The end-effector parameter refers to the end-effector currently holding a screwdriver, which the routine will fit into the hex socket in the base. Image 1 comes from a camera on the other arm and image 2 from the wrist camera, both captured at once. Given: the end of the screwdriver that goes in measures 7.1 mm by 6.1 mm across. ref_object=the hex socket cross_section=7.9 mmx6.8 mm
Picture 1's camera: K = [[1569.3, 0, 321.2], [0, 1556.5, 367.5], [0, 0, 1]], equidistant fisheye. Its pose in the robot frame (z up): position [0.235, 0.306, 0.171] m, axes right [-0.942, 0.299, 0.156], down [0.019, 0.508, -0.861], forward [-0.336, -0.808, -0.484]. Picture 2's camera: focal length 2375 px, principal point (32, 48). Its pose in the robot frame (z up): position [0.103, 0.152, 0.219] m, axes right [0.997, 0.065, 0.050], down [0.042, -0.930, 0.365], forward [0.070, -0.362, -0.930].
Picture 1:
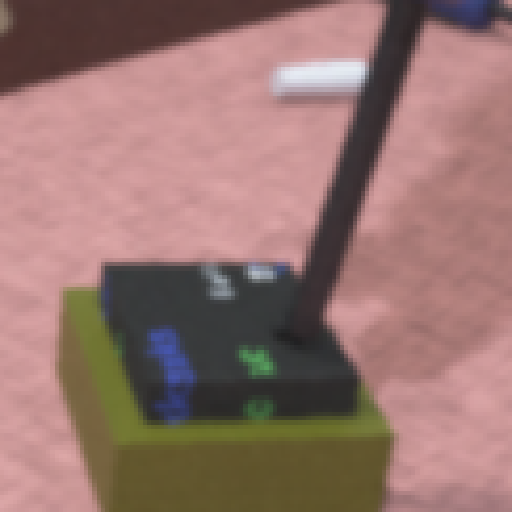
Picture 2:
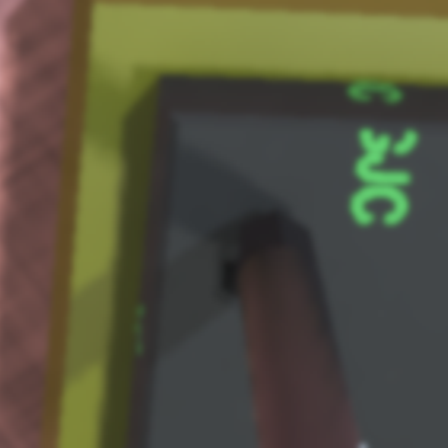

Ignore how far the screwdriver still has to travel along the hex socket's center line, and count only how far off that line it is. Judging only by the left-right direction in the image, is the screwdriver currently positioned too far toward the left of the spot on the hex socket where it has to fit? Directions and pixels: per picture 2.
No
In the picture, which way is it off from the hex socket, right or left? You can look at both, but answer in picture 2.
right
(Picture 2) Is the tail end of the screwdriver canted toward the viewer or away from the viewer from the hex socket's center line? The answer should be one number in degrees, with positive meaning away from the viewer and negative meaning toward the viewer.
-8
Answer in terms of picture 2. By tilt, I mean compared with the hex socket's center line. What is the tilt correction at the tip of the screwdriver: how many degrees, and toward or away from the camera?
8° toward the camera
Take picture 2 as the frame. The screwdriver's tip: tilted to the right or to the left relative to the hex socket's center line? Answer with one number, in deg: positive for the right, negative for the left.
3
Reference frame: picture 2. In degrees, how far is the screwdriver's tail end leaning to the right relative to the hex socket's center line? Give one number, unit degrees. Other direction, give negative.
-3
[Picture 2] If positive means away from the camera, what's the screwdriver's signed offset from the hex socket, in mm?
-4.1 mm
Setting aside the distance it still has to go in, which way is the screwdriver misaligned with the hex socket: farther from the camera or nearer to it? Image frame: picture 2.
Nearer
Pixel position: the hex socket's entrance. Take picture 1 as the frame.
(292, 335)
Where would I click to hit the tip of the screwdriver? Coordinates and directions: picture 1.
(300, 331)
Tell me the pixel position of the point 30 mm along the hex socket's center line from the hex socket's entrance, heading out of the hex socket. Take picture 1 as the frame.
(316, 193)
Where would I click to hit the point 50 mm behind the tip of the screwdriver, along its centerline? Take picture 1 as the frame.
(377, 100)
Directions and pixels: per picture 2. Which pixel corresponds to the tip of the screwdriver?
(273, 244)
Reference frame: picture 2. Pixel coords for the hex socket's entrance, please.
(261, 274)
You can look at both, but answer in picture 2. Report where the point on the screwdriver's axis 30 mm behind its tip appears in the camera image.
(297, 380)
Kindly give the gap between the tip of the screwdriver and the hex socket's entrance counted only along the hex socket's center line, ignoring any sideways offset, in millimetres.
3.2 mm
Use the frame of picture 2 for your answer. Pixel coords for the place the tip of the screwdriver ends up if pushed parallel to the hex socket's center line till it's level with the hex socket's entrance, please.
(268, 228)
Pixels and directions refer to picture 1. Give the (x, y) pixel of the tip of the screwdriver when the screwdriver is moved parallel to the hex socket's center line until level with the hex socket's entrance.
(298, 346)
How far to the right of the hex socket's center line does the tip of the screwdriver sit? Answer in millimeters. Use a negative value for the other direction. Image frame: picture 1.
1.5
